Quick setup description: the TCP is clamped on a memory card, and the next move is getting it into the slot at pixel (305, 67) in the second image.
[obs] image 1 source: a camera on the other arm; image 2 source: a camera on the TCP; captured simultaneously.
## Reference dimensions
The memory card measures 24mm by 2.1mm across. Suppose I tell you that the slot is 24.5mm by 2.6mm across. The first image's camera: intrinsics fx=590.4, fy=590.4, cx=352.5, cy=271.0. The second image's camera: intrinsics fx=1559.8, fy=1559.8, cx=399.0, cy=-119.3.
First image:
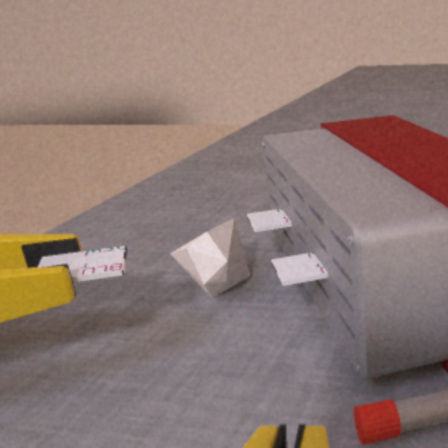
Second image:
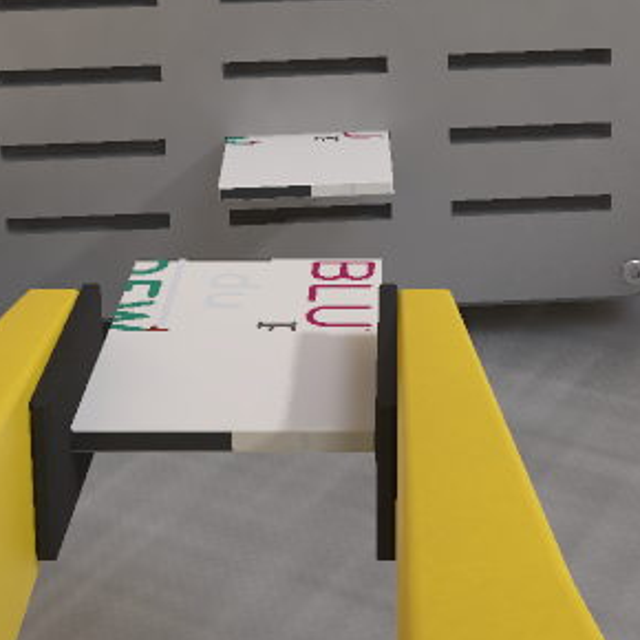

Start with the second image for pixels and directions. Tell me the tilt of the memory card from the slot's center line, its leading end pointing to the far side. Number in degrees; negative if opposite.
0

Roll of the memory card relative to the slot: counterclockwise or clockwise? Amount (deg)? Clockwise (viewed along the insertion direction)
clockwise, 1°

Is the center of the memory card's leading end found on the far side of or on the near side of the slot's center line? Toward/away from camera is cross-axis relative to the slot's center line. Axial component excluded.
near side

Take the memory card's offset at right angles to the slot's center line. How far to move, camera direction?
3.8 mm away from the camera.

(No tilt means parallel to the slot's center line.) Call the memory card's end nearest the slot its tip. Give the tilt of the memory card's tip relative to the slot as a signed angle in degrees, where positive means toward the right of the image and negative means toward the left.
+2°

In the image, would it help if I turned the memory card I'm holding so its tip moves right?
No
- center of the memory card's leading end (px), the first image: (125, 259)
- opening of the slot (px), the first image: (318, 239)
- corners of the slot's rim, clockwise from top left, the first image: (310, 227), (325, 247), (326, 253), (311, 233)
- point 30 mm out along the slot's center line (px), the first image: (248, 251)
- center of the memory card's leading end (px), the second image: (259, 268)
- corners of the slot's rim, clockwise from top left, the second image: (221, 62), (387, 56), (388, 73), (222, 79)
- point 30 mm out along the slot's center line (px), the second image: (301, 138)
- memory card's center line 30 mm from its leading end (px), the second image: (226, 427)
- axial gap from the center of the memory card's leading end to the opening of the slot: 77.8 mm
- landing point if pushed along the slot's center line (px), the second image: (283, 41)
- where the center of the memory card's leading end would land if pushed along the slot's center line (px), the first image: (315, 228)

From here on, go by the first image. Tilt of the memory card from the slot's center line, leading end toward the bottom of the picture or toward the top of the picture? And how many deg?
down, 1°
